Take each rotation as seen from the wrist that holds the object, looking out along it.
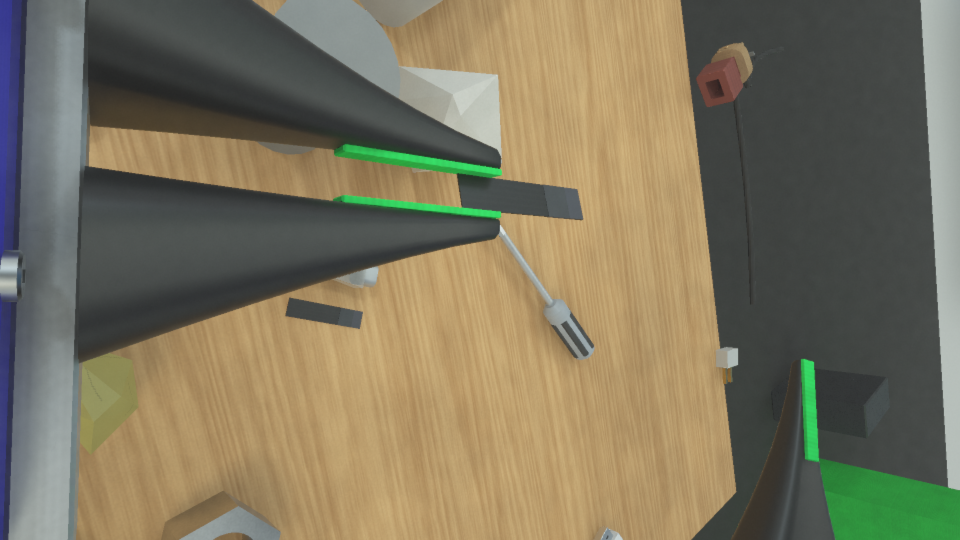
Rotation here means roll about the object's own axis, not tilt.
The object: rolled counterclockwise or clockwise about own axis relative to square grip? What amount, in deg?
15.4° counterclockwise
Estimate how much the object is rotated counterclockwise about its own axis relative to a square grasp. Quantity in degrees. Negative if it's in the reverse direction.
15.4
